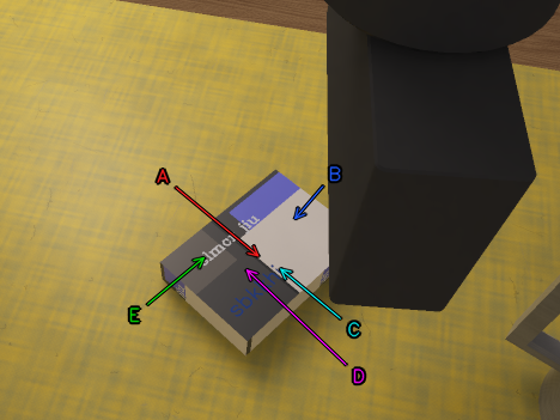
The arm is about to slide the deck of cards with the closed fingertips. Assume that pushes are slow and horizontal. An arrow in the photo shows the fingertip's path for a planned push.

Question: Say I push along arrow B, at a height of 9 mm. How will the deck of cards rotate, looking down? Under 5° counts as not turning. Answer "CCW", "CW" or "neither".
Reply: neither
